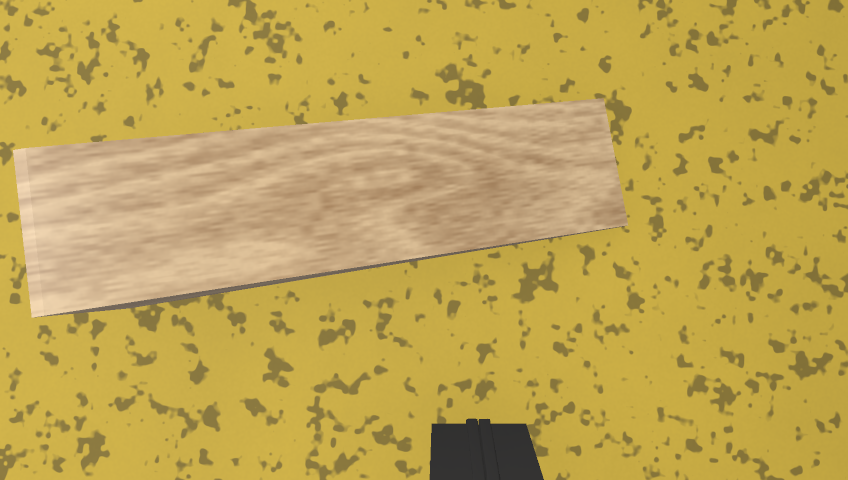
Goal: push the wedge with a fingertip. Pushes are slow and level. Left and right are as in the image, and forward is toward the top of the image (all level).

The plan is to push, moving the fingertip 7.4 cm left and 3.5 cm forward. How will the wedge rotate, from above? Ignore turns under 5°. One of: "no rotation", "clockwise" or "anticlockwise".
clockwise

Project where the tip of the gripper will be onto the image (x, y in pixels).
(94, 269)

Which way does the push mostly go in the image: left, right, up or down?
left

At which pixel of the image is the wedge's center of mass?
(289, 209)

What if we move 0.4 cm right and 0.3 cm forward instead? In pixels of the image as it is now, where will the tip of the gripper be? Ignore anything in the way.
(496, 437)
